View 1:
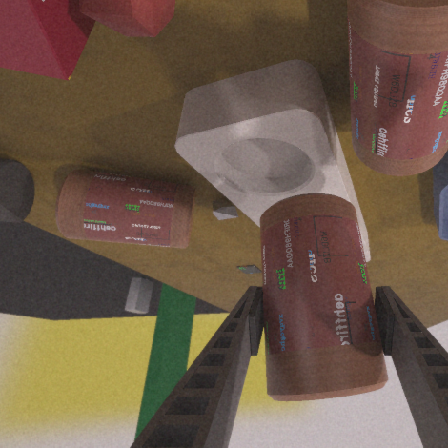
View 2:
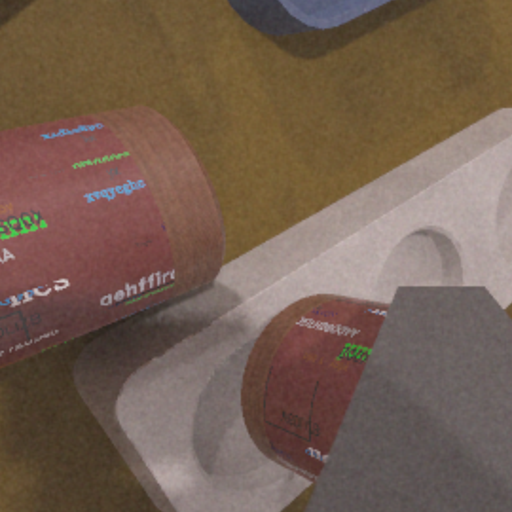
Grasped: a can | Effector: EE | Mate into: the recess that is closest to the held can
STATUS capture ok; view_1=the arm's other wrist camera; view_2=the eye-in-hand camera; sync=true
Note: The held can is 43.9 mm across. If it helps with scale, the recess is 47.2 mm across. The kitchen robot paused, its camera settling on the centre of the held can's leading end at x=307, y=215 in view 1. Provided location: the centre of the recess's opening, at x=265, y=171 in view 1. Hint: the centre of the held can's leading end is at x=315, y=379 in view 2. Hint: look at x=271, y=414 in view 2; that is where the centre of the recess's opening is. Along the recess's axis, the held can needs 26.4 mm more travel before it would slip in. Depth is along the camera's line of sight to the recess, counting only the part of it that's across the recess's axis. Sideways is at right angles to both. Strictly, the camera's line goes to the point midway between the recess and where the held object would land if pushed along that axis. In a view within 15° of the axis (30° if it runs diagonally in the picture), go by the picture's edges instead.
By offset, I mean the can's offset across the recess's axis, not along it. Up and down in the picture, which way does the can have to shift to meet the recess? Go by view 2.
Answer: Down
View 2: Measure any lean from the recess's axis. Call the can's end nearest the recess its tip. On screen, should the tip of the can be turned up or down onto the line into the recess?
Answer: up
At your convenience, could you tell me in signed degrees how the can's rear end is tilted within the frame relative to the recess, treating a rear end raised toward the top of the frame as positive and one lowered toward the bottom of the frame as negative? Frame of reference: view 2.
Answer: +4°
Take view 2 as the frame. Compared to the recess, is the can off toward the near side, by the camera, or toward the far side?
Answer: Toward the near side, 15.7 mm.
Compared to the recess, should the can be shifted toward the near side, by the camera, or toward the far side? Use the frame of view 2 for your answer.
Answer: Toward the far side, 15.7 mm.
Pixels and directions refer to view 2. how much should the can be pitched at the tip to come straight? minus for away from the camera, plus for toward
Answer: +3°
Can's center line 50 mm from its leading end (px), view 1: x=321, y=330
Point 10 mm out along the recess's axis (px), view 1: x=265, y=188
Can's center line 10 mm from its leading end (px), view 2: x=341, y=388
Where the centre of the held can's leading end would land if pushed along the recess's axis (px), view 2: x=256, y=353
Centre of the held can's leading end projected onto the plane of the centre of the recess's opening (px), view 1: x=306, y=167
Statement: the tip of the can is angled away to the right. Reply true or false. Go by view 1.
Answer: false
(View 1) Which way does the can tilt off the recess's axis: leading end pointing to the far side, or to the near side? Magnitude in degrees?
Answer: 0°
